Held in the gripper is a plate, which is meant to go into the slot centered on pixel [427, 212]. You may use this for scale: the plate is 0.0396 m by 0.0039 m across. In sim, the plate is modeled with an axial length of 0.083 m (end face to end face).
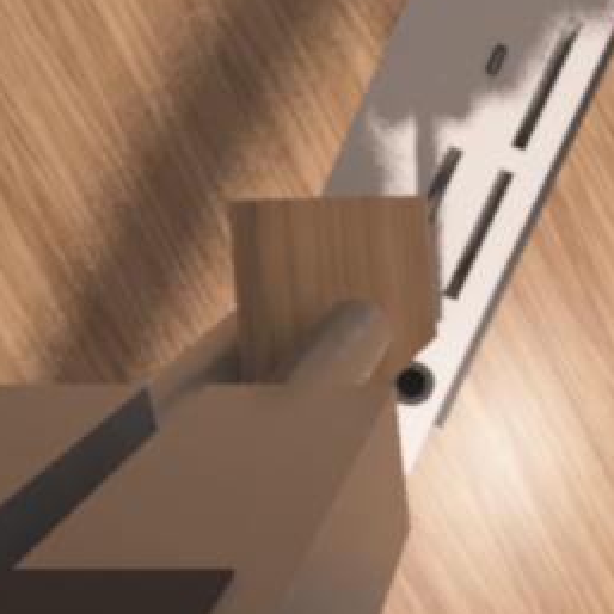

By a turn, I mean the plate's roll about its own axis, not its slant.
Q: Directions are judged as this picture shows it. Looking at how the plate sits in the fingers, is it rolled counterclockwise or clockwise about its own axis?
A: Counterclockwise
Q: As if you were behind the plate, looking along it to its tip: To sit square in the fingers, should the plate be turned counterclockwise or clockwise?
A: Clockwise
